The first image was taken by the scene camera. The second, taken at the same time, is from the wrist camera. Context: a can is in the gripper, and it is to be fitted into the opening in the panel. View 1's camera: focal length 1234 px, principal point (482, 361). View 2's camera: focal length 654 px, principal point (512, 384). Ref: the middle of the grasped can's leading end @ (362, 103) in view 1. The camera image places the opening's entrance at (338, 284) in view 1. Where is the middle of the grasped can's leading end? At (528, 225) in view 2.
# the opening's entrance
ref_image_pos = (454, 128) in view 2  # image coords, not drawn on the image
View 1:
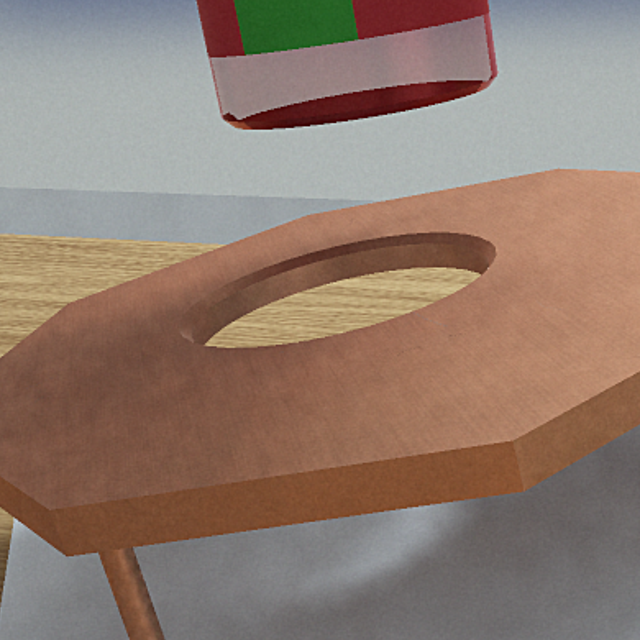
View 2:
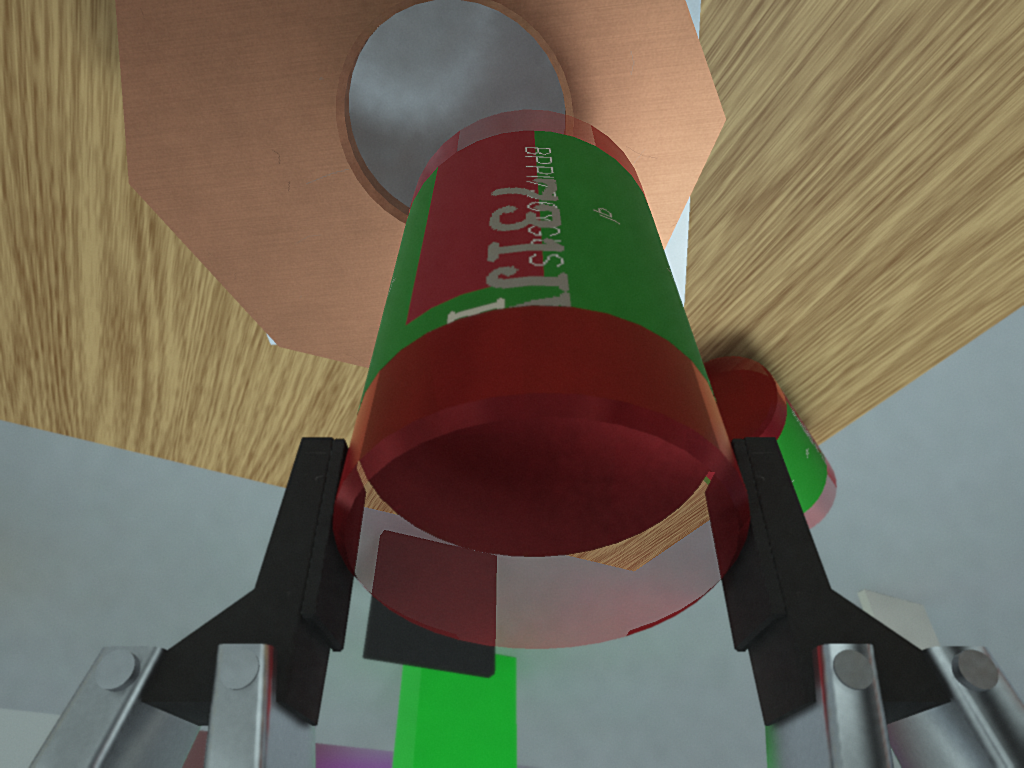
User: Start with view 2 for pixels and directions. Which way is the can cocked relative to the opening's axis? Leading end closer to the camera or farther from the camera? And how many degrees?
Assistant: 3.5 degrees closer
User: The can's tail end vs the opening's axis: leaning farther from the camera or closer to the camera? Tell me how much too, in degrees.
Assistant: 3.5 degrees farther
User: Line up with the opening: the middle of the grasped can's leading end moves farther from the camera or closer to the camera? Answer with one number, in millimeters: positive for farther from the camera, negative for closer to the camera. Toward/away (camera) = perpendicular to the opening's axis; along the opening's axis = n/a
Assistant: -11.6
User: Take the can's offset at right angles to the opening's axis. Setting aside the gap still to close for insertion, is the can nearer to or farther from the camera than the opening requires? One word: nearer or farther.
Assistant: farther
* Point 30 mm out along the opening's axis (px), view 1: (301, 144)
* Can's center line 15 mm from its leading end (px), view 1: (349, 33)
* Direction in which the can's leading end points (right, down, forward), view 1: [0.15, 0.94, 0.32]
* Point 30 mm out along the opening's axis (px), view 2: (444, 164)
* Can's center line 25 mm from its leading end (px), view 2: (530, 277)
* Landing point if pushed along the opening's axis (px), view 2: (528, 180)
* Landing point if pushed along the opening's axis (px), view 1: (396, 244)
